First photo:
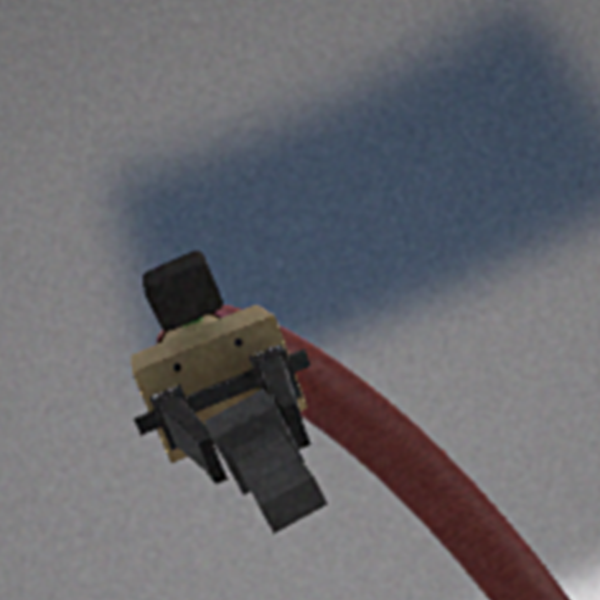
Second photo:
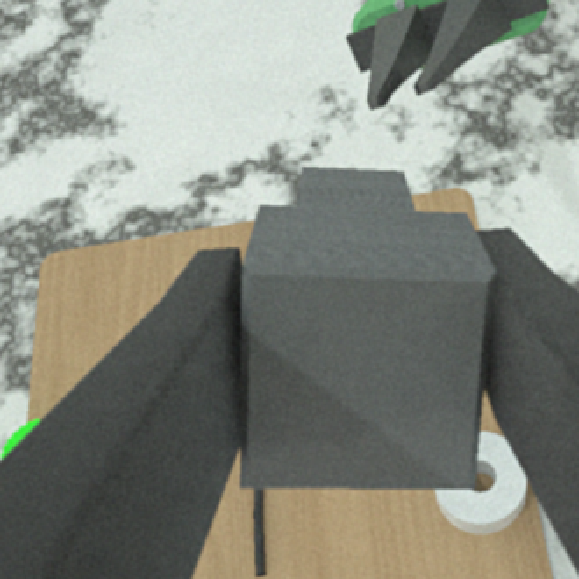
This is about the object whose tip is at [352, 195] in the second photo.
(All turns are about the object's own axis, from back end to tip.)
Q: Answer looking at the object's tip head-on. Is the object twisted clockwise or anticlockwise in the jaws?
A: Anticlockwise
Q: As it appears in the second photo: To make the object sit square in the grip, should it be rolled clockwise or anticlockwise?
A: Anticlockwise
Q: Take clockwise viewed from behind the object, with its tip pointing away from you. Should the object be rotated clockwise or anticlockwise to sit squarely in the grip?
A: Anticlockwise
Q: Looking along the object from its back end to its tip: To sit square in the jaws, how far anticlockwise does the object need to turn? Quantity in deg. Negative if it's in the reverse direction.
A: 7
